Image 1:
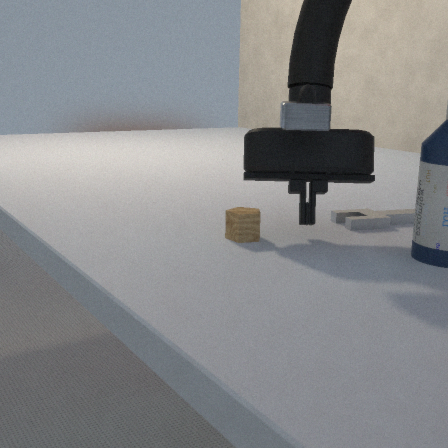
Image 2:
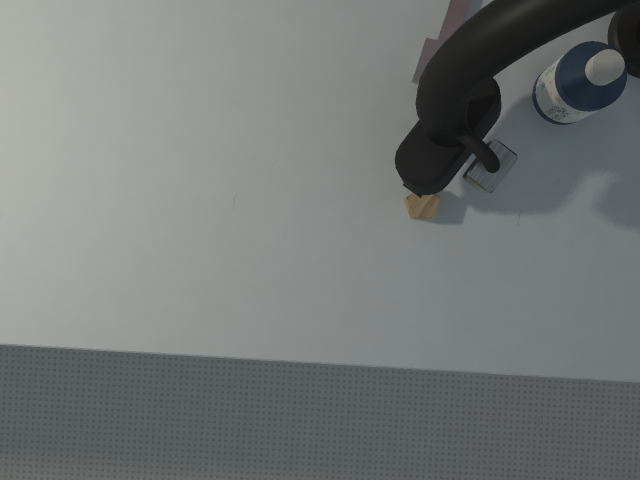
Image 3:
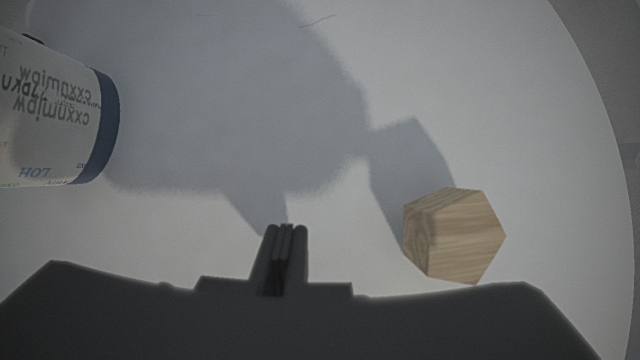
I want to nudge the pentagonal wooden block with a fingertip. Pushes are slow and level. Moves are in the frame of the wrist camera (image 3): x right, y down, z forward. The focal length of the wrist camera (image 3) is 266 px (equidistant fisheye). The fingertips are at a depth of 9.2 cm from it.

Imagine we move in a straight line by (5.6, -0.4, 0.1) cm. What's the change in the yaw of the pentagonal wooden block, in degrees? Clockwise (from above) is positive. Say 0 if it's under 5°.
0
